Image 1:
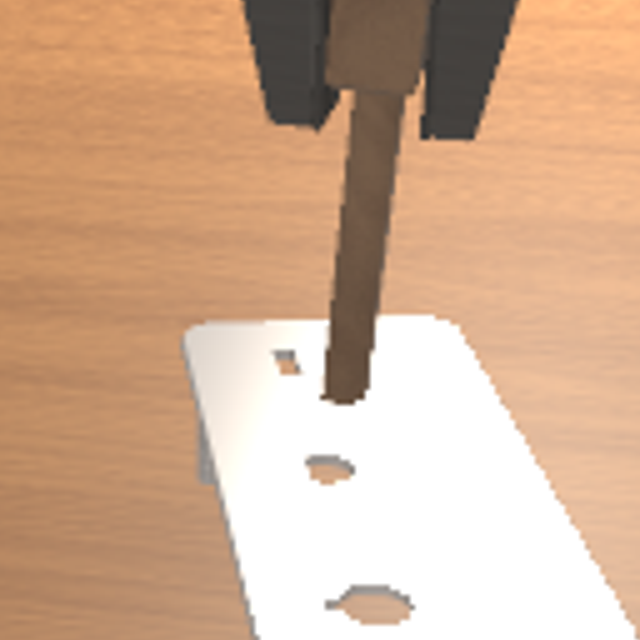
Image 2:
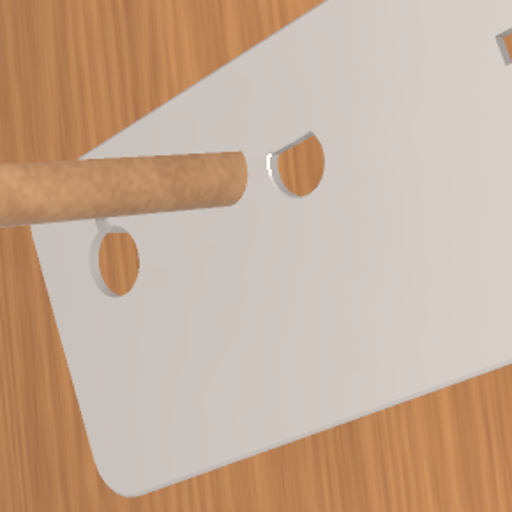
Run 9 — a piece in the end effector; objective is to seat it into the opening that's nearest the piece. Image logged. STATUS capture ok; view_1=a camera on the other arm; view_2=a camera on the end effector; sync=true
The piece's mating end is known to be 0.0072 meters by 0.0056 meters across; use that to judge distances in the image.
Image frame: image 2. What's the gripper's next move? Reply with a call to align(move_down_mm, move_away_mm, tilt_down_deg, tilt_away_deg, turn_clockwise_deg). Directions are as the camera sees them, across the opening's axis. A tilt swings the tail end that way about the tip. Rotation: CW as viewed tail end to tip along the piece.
align(-1.1, 0.0, -3, -8, -20)
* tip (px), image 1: [340, 388]
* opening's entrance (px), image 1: [326, 468]
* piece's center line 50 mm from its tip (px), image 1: [384, 9]
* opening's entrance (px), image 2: [295, 162]
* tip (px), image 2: [224, 172]
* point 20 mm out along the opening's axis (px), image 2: [171, 160]
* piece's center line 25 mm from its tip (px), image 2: [16, 186]
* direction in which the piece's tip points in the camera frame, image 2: [0.73, -0.07, 0.68]
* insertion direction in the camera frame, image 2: [0.64, -0.02, 0.77]
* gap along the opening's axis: 12.0 mm
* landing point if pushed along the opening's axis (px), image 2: [295, 172]
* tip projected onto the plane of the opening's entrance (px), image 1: [334, 470]
